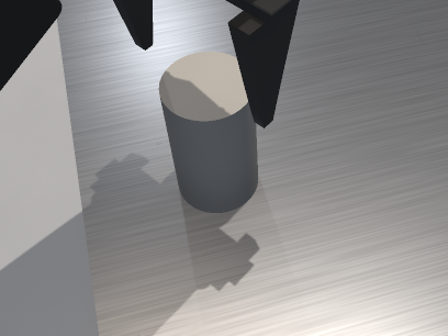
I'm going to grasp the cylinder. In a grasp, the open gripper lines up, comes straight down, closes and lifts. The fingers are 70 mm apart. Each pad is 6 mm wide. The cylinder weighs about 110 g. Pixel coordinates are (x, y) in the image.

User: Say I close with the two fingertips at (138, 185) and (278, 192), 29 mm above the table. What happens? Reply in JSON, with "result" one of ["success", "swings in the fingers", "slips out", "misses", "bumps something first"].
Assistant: {"result": "slips out"}
